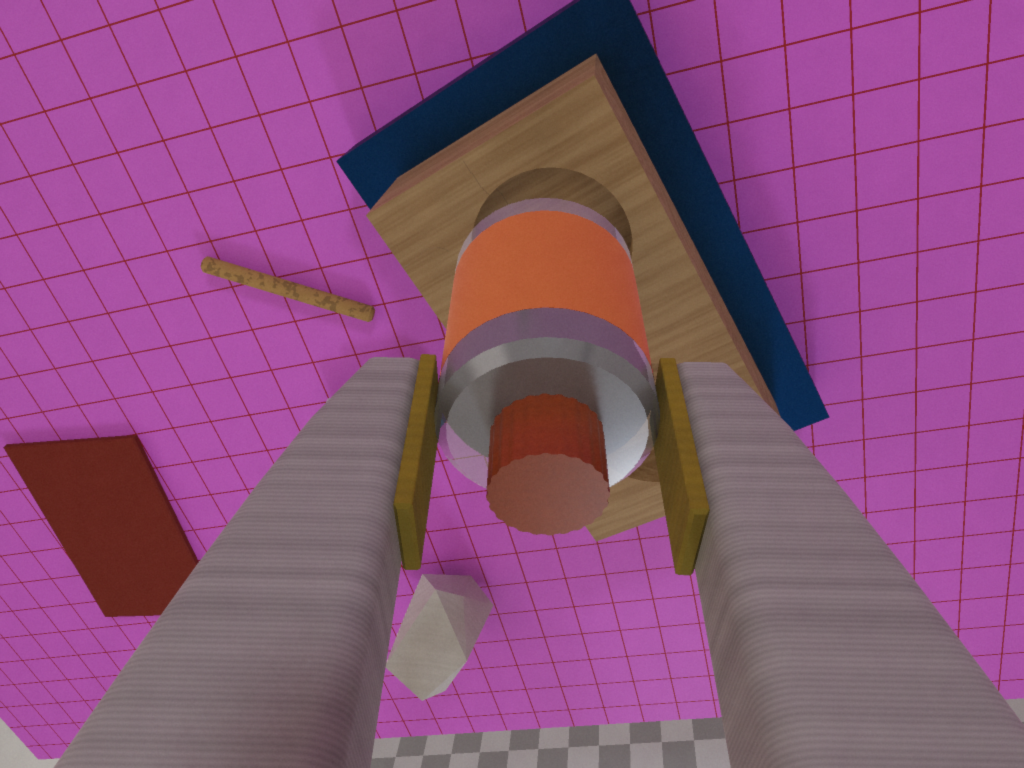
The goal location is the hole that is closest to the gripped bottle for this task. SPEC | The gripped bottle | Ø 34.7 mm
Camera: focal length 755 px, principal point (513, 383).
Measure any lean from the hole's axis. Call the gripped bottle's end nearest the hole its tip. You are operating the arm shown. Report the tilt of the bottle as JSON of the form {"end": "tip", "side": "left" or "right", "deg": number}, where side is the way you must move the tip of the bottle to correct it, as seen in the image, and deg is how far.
{"end": "tip", "side": "right", "deg": 6}
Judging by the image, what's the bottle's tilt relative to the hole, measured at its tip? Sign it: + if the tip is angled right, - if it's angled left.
-6°
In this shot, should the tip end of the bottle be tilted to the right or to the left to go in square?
It should be tilted to the right.
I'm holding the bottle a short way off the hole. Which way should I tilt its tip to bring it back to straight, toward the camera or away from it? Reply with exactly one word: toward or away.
away
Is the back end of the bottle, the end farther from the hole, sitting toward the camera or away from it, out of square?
Away from it
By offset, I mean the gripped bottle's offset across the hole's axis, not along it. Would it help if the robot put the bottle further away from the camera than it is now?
Yes
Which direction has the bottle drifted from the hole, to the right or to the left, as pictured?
It has drifted to the left.
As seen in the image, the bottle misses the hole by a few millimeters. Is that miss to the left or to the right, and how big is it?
To the left, 1 mm
